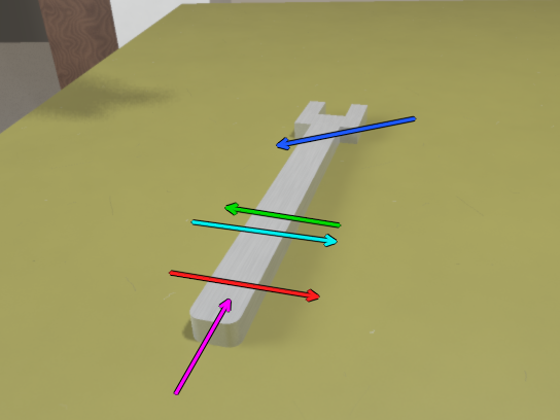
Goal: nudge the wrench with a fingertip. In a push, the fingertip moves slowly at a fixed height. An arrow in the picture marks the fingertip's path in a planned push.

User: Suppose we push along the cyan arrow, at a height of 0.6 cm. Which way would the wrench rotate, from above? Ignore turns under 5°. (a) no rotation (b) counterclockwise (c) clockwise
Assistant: b
